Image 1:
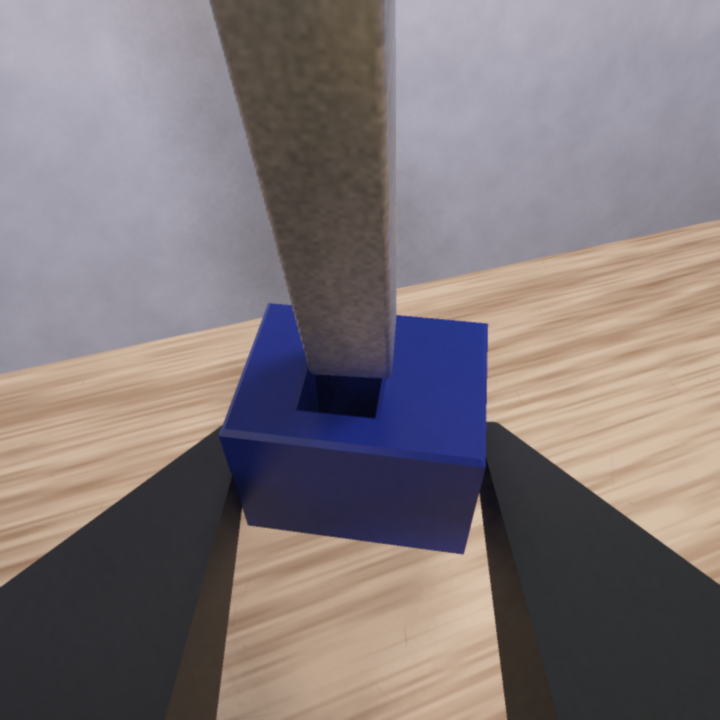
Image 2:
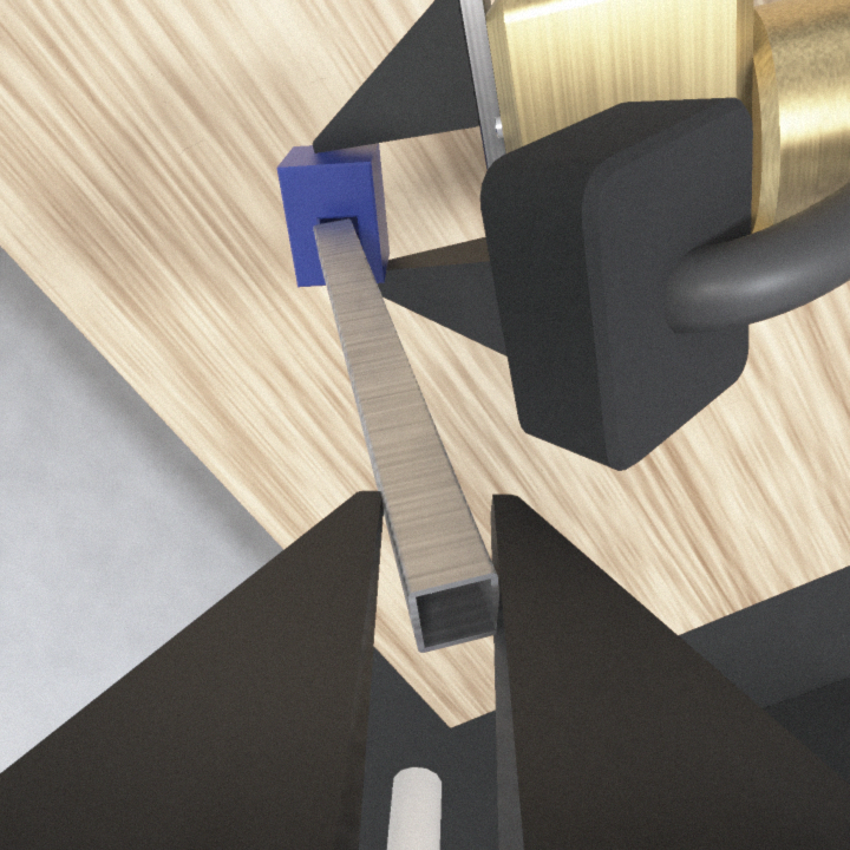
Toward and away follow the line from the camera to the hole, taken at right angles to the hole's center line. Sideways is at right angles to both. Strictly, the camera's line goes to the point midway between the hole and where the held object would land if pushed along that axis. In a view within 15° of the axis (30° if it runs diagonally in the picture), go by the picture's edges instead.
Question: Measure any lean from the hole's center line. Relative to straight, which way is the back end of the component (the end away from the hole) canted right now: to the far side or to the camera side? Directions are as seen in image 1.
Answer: Camera side

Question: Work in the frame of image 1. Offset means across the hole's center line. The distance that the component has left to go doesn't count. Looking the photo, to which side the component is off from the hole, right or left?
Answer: Right

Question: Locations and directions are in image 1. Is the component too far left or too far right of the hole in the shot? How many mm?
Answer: Right, 2 mm

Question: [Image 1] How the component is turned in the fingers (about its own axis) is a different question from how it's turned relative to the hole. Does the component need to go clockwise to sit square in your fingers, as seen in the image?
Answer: Yes

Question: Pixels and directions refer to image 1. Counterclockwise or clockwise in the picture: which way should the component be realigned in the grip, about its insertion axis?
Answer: clockwise

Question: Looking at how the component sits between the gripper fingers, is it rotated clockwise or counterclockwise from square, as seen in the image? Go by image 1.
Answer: Counterclockwise

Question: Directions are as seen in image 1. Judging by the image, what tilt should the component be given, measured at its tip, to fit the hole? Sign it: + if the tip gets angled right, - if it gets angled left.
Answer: -3°

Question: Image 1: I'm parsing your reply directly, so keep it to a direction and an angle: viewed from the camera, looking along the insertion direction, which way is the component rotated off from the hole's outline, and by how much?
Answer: counterclockwise 3°

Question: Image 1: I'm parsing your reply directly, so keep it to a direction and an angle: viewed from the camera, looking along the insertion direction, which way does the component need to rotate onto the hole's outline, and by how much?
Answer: clockwise 3°
